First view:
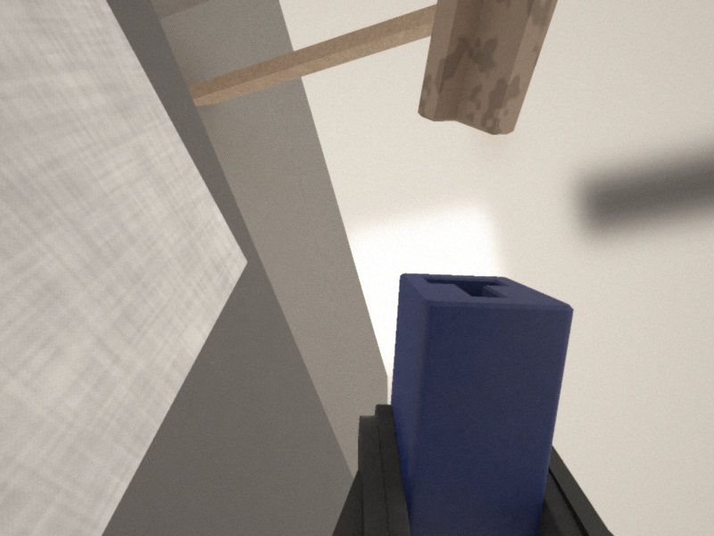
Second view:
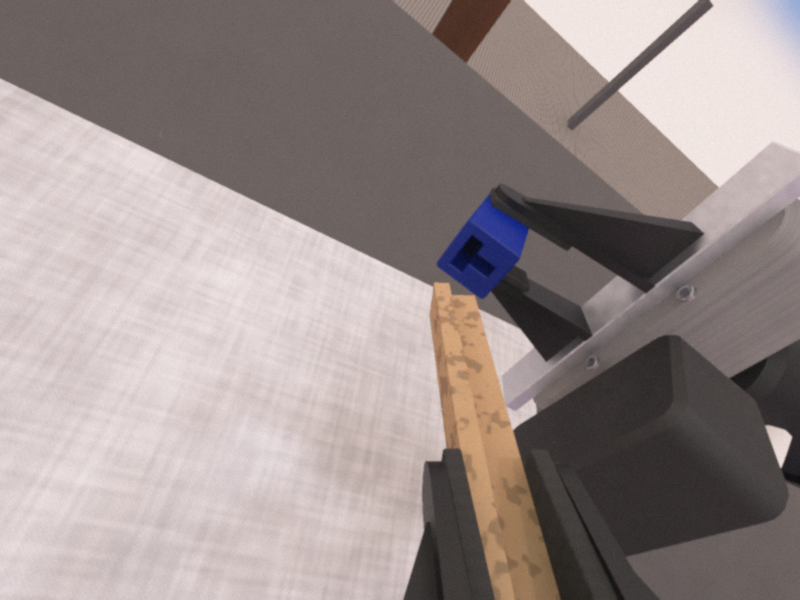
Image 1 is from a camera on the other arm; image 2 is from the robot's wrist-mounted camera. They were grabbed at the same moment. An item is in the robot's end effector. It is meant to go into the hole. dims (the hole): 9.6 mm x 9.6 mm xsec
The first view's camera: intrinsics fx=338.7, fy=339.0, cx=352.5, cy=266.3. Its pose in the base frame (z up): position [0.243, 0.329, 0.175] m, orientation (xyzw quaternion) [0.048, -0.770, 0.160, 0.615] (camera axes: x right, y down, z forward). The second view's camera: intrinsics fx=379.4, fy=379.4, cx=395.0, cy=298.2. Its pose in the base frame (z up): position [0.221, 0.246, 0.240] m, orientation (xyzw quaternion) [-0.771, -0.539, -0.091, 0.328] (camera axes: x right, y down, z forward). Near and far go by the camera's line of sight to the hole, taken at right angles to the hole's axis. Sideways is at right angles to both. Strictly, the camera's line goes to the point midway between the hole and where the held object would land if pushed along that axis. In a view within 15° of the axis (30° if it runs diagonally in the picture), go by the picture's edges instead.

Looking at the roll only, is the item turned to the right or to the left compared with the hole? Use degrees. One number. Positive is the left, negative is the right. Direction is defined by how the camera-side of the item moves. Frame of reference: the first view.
-26
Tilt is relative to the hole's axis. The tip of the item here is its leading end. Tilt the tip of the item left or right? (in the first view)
Right
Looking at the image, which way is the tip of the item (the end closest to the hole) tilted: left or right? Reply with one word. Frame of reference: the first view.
left
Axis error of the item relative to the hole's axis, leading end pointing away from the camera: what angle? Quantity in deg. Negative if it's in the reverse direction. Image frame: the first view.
24
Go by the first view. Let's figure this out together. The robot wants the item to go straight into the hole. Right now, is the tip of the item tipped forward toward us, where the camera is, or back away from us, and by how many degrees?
Back away from us, 24 degrees.
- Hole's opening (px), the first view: [472, 286]
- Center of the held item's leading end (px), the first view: [472, 124]
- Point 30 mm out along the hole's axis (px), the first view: [502, 8]
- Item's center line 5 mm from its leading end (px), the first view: [486, 73]
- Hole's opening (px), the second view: [475, 261]
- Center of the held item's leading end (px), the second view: [452, 299]
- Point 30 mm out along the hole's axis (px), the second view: [442, 320]
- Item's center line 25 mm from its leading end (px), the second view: [472, 397]
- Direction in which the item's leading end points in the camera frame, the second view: [-0.02, -0.64, 0.77]
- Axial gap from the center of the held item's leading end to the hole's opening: 18.4 mm
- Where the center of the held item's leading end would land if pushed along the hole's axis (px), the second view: [470, 266]
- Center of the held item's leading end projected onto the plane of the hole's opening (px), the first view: [456, 285]
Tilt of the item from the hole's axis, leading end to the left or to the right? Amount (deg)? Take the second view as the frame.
25° left
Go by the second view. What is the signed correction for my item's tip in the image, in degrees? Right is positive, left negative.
25°
